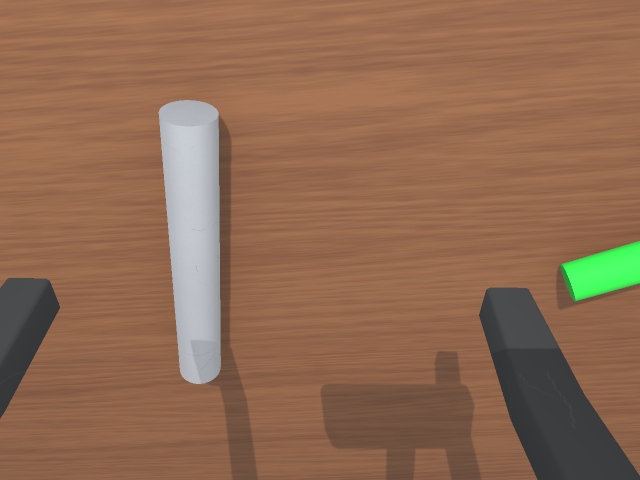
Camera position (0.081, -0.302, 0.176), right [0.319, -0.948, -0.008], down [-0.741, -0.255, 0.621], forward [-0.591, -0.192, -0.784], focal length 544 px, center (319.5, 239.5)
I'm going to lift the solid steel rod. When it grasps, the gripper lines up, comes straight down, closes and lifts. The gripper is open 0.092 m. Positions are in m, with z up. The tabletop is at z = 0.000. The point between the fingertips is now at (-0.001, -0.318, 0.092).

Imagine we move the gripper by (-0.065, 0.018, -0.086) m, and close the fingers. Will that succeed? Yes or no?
Yes

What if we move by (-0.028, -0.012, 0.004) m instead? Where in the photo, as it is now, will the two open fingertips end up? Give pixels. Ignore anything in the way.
(97, 395) and (472, 402)

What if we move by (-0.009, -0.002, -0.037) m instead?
(115, 225) and (444, 231)

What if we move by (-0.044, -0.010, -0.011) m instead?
(103, 381) and (428, 387)

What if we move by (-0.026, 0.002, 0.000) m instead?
(43, 364) and (422, 371)

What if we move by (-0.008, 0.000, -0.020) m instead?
(85, 258) and (449, 265)

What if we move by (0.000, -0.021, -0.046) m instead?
(194, 199) and (511, 206)
